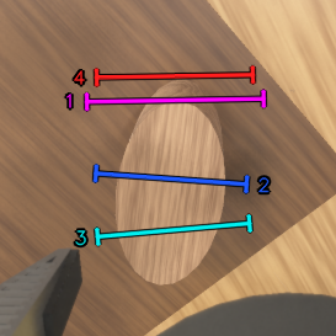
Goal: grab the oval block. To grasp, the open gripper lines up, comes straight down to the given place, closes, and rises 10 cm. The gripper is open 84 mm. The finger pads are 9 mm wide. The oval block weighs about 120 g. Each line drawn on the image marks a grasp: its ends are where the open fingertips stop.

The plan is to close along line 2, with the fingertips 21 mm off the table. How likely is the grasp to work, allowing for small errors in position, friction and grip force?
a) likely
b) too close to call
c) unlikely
a
